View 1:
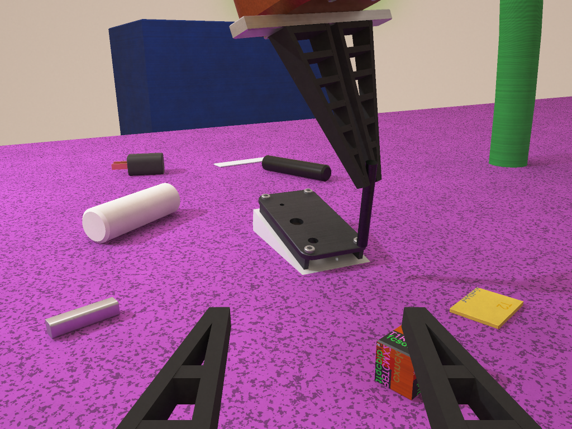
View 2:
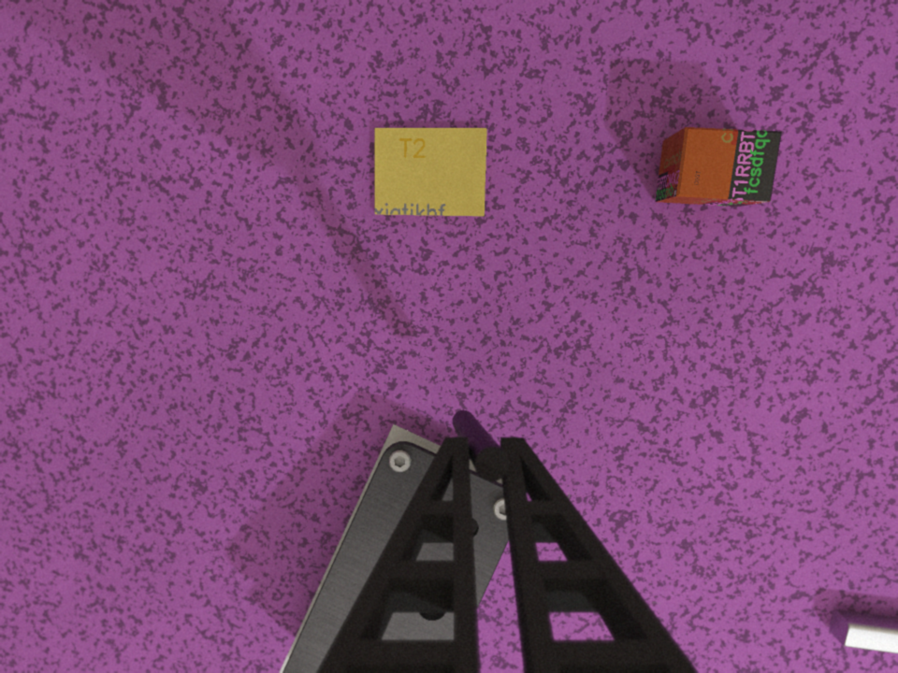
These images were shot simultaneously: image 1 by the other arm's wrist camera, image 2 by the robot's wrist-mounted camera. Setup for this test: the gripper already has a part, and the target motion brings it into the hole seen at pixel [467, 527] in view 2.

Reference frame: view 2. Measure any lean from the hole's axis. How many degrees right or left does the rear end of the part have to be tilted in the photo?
4.2° left.
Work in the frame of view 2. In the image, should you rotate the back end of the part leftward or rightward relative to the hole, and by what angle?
Leftward, 4.2°
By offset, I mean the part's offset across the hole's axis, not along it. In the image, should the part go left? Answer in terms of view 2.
No
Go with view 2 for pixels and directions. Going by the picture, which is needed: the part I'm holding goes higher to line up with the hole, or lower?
lower
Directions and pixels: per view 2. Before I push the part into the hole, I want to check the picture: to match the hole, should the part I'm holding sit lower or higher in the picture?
lower
